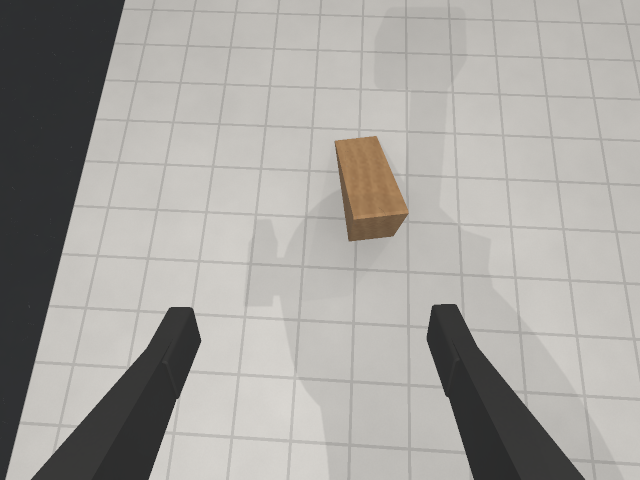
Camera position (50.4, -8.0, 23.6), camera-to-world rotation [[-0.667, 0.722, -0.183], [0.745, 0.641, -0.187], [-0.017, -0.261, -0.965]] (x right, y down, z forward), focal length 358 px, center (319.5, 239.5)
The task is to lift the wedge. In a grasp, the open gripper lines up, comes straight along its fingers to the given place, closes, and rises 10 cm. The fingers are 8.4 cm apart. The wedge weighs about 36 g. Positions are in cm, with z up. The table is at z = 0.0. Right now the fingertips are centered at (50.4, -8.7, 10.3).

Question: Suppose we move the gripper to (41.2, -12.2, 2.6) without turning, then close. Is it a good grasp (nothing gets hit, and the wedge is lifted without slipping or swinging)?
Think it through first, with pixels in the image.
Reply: Open fingertips: (306, 181) and (438, 179)
Their height above the table: 2.6 cm
Way in: clear.
The fingers overlap it by 3.8 cm from their tips.
Width at the pads: 3.2 cm
Once gripped, the pads press on it head-on.
Weight: about 36 g
Center of mass: (367, 193)
The pads can hold that.
Answer: Yes.

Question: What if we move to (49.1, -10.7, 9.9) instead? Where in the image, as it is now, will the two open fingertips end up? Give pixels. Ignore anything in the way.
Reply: (189, 265) and (404, 262)

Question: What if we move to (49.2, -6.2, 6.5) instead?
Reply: (281, 344) and (464, 342)
